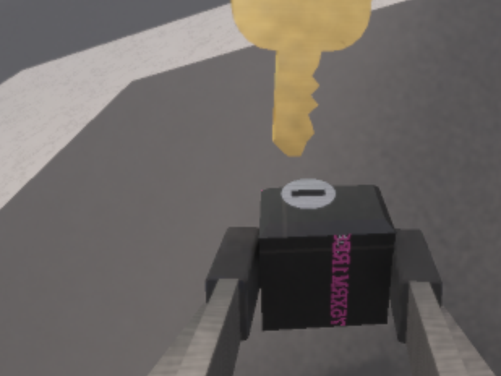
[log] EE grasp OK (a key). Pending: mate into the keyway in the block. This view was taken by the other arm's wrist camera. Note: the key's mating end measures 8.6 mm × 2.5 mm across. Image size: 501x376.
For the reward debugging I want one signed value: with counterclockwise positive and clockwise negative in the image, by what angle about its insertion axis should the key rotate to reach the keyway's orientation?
-10°
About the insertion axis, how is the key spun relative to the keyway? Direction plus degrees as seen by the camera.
CCW 10°
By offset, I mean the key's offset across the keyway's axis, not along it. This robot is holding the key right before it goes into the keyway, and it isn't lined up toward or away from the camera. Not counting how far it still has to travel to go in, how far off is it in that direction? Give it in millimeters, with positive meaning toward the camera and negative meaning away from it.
+23.6 mm
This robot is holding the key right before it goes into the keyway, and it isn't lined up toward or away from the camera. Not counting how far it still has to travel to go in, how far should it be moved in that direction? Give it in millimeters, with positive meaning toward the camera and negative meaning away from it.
-23.6 mm
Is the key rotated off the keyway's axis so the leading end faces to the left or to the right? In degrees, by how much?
Left, 3 degrees
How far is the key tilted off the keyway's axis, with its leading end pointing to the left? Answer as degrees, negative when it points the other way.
+3
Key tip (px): x=293, y=154
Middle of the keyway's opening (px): x=308, y=193
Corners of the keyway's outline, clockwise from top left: x=291, y=190, x=325, y=189, x=326, y=195, x=291, y=196
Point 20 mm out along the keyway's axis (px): x=309, y=126
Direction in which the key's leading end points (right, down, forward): [-0.07, 0.95, 0.30]
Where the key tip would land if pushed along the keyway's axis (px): x=293, y=251
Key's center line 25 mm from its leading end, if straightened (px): x=293, y=34
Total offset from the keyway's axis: 23.9 mm
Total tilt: 5 degrees
